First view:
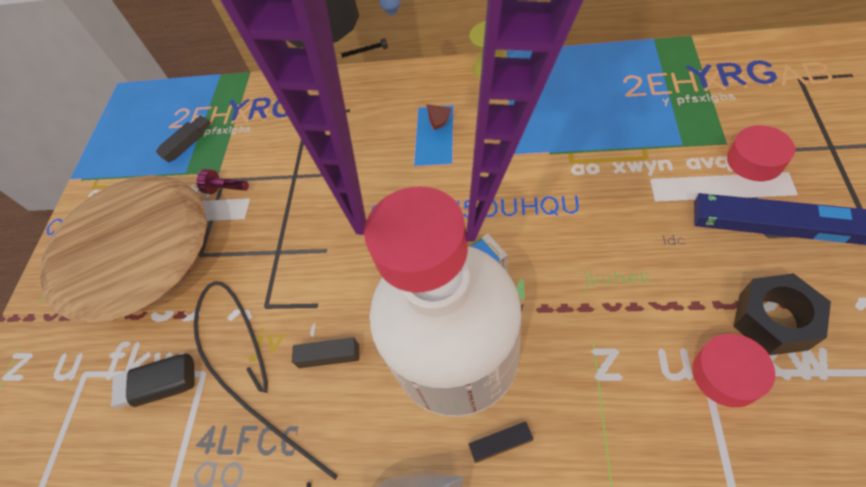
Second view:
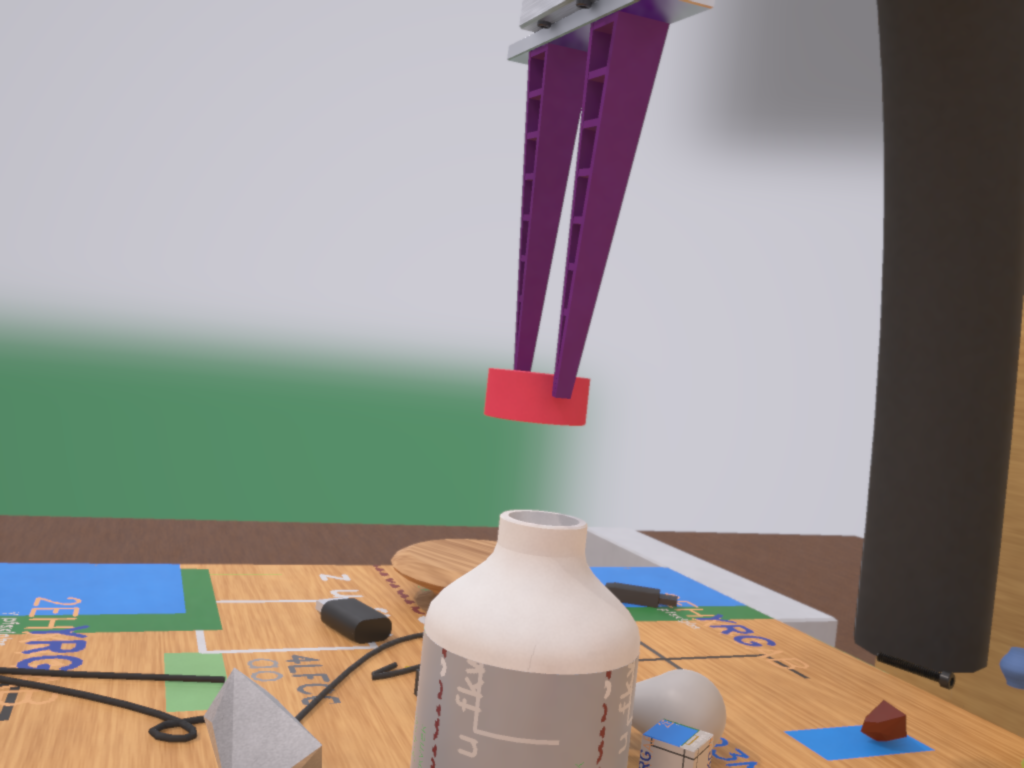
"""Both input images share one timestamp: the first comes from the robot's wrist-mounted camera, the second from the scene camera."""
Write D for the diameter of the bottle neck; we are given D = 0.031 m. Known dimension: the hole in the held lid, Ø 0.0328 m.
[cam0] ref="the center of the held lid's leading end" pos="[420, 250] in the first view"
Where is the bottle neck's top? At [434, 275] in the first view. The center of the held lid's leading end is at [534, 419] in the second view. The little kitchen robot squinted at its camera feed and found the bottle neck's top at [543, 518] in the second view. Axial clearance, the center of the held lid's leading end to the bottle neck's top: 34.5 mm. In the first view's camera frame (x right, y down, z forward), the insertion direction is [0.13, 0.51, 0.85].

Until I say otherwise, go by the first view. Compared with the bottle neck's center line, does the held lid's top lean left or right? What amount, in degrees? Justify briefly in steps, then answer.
Leading end at [420, 250]
10 mm back along its center line: [416, 236]
If it were straight, that would be at [416, 236]
The difference has a component of 0.0 px left
At about 2.79 px/mm, that's 0.0 / 2.79 = 0.0 mm
Its top leans asin(0.0 / 10) = 0° that way
Final answer: 0°

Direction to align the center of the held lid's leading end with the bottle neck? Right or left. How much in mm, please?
2.4 mm right

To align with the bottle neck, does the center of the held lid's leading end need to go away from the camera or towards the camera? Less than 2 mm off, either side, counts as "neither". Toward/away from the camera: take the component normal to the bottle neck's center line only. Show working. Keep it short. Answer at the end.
The first view: leading end at [420, 250], bottle neck at [434, 275]
The second view: leading end at [534, 419], bottle neck at [543, 518]
Let g be the gap along the axis, d the offset away from the first view's camera, and s the offset to the right in the first view
s ≈ -2.4 mm
In the first view it looks 10.3 mm out along the axis: 0.48 g + 0.88 d + 0.01 s = 10.3
In the second view it looks 33.5 mm out along the axis: 0.98 g + 0.12 d - 0.13 s = 33.5
Solving: g = 34.7 mm, d = -7.2 mm
Final answer: Away
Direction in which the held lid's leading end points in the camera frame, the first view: [0.13, 0.51, 0.85]
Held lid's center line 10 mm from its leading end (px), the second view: [537, 391]
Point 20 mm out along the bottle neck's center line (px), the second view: [549, 462]
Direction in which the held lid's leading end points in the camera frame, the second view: [-0.10, 0.99, 0.03]
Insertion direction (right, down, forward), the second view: [-0.10, 0.99, 0.03]
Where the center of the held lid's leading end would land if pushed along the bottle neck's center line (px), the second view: [524, 517]
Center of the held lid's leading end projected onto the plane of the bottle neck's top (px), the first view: [432, 290]

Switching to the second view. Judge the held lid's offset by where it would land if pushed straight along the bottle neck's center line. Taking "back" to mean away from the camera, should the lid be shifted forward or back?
back

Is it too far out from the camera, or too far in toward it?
Too far in toward the camera, 2.7 mm.
